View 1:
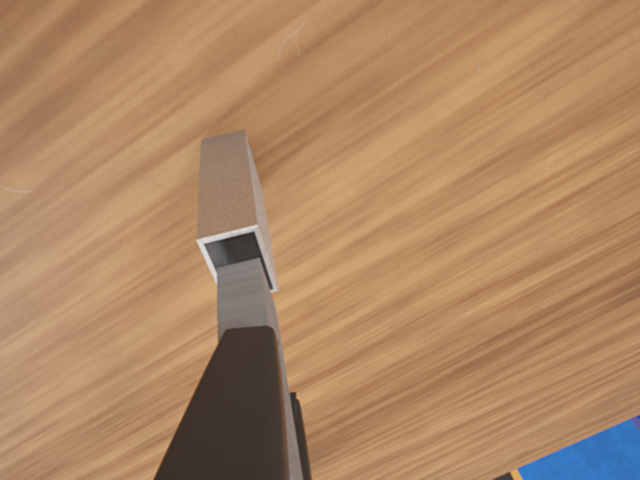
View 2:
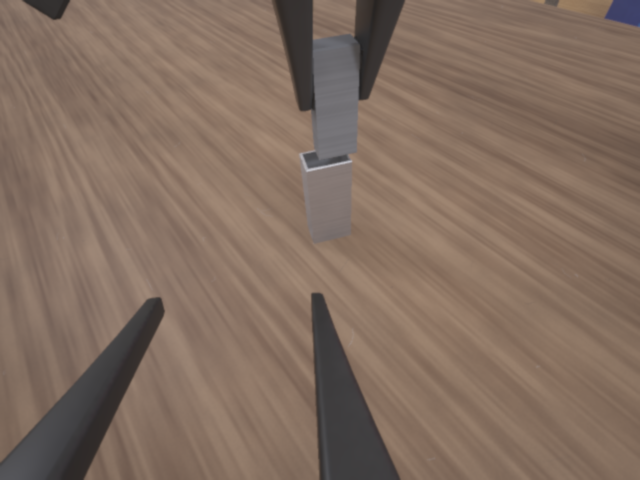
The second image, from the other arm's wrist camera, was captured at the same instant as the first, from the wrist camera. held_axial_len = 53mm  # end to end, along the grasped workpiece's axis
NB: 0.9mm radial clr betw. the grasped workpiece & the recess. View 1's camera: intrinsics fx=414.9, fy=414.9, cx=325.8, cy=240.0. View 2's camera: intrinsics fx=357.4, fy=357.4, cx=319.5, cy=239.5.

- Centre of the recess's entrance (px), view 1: [240, 268]
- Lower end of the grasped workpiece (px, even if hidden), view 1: [247, 287]
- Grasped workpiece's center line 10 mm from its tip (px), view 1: [250, 315]
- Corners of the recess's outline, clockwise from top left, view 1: [203, 243], [254, 230], [273, 289], [228, 300]
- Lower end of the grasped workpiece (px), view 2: [335, 151]
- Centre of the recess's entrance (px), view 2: [325, 157]
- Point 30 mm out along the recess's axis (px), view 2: [322, 102]
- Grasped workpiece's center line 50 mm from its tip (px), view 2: [332, 48]
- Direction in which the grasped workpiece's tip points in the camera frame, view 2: [0.05, 0.64, 0.76]
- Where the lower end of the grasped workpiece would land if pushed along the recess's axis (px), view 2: [335, 154]
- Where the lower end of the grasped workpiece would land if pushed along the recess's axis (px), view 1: [247, 281]
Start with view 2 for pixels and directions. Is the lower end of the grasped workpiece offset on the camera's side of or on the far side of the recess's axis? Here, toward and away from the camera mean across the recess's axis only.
Far side
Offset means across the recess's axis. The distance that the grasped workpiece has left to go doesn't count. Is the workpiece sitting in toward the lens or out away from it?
out
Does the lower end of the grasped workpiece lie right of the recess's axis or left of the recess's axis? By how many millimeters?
Right, 5 mm
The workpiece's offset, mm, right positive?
5 mm
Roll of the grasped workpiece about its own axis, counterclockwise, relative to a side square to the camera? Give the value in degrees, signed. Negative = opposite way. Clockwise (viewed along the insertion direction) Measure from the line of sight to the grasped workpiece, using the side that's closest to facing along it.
16
